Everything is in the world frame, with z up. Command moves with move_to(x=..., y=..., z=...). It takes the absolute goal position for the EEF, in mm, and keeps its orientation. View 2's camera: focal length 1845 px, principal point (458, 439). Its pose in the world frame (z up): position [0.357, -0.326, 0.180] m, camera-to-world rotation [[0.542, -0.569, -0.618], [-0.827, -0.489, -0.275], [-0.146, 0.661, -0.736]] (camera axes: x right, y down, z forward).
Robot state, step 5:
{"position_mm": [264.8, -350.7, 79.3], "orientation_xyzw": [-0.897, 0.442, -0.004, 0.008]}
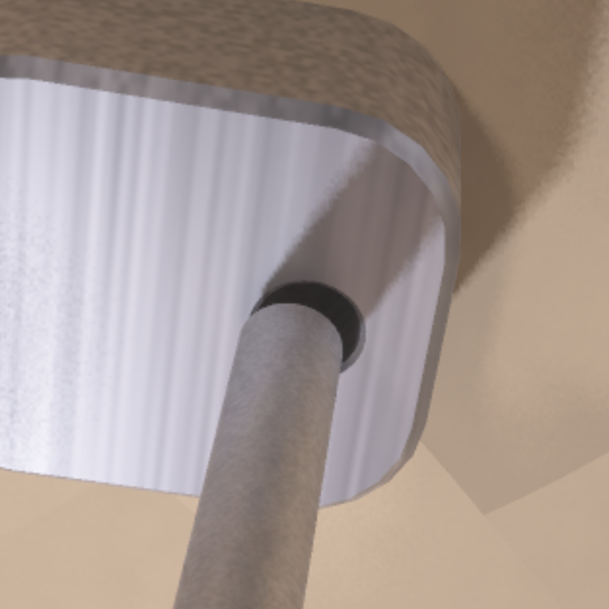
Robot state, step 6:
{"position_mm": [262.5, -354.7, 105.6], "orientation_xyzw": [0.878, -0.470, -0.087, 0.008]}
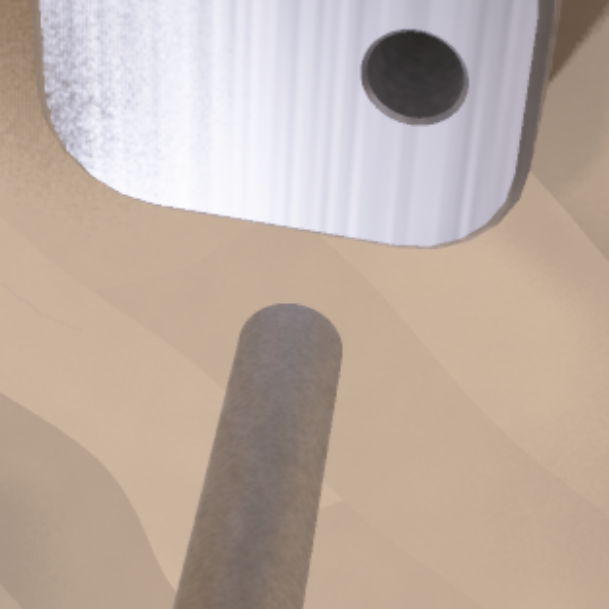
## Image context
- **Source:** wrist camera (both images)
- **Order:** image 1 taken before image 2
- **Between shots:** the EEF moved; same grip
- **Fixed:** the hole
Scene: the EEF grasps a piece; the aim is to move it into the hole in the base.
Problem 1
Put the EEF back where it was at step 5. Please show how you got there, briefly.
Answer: Now at [262.5, -354.7, 105.6]
Move by [2.3, 4.0, -26.3]
x: 262.5 + 2.3 = 264.8
y: -354.7 + 4.0 = -350.7
z: 105.6 - 26.3 = 79.3
So: move_to(x=264.8, y=-350.7, z=79.3)
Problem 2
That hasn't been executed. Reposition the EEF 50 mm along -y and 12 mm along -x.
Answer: move_to(x=250.5, y=-404.7, z=105.6)
